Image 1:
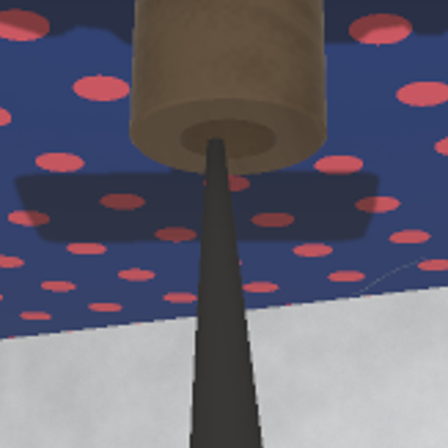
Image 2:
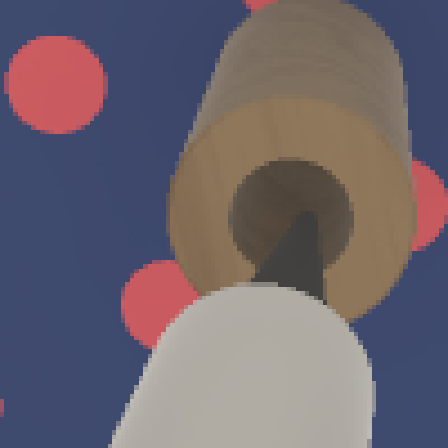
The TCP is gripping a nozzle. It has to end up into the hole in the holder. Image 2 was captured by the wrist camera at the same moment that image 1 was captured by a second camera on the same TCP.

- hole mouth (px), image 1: (228, 139)
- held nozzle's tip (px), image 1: (215, 141)
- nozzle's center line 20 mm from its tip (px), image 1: (221, 316)
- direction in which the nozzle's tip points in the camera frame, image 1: [-0.04, -0.97, 0.22]
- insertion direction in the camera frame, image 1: [-0.01, -0.96, 0.27]
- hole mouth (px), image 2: (291, 219)
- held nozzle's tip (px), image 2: (307, 220)
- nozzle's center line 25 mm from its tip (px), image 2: (284, 302)
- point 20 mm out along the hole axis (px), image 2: (281, 293)
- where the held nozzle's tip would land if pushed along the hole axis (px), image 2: (307, 220)
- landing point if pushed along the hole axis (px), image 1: (215, 139)
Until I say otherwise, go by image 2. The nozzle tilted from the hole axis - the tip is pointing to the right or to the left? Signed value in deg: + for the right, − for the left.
2
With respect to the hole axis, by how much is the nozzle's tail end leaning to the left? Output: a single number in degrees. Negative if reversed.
2
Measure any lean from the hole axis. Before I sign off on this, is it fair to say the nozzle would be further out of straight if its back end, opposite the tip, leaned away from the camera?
No
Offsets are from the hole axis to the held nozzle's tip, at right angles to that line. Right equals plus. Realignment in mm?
-1 mm
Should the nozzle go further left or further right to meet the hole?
left
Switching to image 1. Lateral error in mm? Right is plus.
-1 mm
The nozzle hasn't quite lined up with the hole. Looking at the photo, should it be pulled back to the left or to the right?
It should be pulled back to the right.
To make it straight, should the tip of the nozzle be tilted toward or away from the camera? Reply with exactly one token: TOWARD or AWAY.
AWAY
